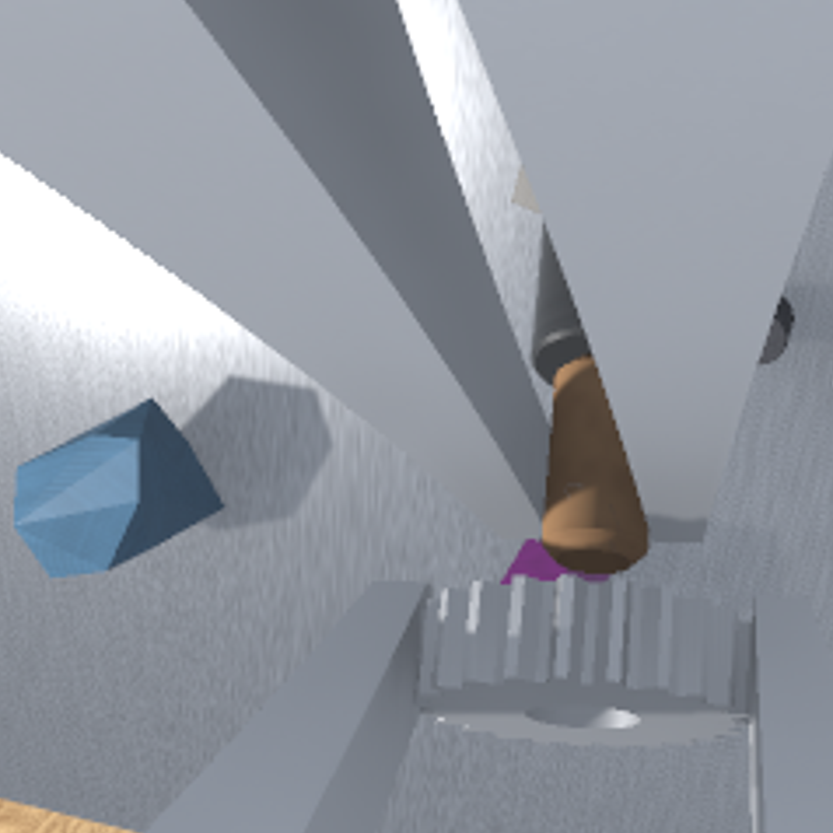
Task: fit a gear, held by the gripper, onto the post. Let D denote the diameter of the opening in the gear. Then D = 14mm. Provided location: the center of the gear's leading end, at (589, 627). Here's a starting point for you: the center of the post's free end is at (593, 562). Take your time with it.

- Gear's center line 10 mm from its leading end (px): (583, 706)
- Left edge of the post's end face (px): (555, 559)
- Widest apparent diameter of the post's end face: 76 px
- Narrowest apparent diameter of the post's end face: 25 px
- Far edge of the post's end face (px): (593, 574)
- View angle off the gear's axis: 74°
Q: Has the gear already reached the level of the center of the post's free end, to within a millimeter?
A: No
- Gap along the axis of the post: 8.6 mm
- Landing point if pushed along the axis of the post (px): (593, 561)
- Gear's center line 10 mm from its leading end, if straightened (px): (583, 706)
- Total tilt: 0°
